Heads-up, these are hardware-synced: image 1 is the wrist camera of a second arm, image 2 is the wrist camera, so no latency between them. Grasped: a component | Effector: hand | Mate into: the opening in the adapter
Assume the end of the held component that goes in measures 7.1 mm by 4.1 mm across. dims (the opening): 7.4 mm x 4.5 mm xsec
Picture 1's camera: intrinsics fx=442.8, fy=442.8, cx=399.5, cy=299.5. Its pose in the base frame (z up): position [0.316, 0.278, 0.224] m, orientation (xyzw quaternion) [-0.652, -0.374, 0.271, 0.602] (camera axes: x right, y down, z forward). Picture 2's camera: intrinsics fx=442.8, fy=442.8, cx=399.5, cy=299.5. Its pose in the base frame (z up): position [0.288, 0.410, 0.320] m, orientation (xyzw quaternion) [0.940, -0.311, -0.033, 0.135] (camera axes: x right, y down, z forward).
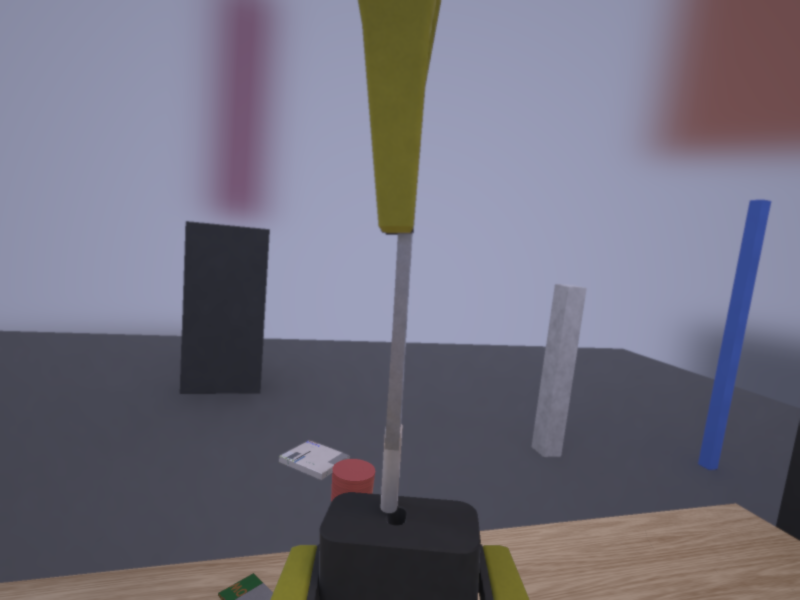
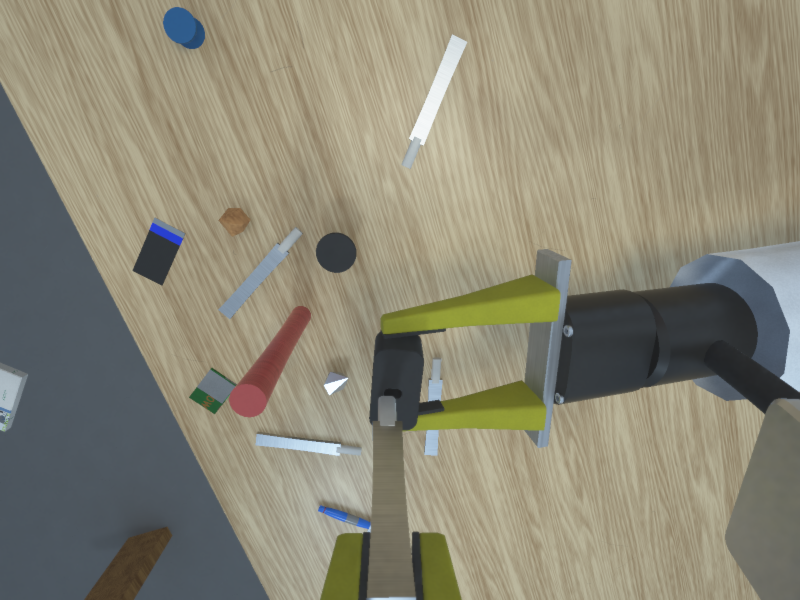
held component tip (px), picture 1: (389, 504)
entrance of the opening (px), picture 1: (396, 515)
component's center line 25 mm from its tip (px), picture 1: (394, 410)
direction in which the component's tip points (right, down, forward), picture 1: [-0.06, 0.99, 0.15]
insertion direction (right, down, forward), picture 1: [-0.02, 0.99, 0.12]
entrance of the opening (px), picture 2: (392, 394)
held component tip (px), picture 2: (386, 400)
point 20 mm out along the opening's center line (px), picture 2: (393, 424)
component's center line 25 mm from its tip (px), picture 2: (387, 437)
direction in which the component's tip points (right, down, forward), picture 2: [-0.04, -0.31, 0.95]
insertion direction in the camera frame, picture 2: [-0.02, -0.34, 0.94]
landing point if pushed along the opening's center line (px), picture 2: (386, 398)
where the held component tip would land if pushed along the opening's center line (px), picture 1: (389, 508)
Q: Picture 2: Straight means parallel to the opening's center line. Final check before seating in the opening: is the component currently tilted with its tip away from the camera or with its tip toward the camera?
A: It is tilted with its tip 2.1° away from the camera.
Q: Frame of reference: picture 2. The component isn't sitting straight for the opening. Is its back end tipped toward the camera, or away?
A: Toward
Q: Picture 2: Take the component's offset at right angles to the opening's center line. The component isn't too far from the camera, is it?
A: Yes, it is.
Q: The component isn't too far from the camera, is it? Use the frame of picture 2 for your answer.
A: Yes, it is.
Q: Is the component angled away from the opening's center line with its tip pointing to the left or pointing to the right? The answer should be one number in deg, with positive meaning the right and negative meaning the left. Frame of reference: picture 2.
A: -1.3
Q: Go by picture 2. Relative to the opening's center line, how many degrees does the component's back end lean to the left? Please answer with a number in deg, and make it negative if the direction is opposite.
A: -1.3
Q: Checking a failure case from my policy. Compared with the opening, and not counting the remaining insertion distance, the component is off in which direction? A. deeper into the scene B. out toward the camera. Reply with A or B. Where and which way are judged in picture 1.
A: A
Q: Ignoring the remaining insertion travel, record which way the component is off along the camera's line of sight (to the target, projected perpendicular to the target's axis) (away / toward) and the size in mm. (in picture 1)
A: Away, 2.5 mm
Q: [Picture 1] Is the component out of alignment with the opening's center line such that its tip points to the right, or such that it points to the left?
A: left
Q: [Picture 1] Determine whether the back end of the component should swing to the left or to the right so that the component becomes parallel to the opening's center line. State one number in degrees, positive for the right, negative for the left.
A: -2.0
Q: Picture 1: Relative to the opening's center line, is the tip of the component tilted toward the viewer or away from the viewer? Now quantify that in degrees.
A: 1.4 degrees away
